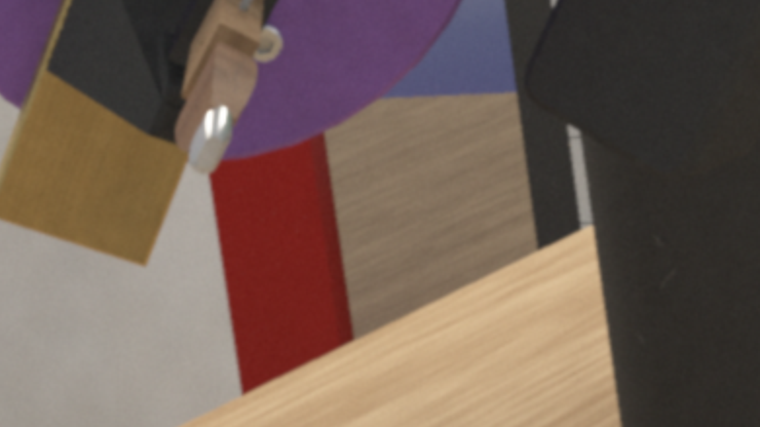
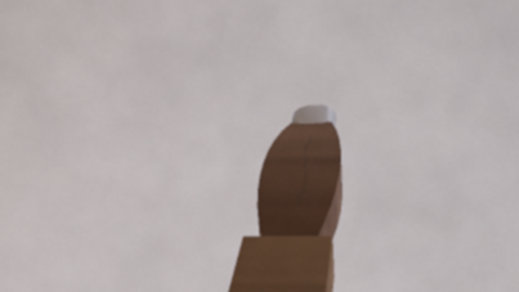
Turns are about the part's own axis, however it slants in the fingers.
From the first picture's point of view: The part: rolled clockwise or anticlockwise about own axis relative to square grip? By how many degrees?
clockwise, 6.3 degrees
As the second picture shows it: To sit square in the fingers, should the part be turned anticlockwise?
no
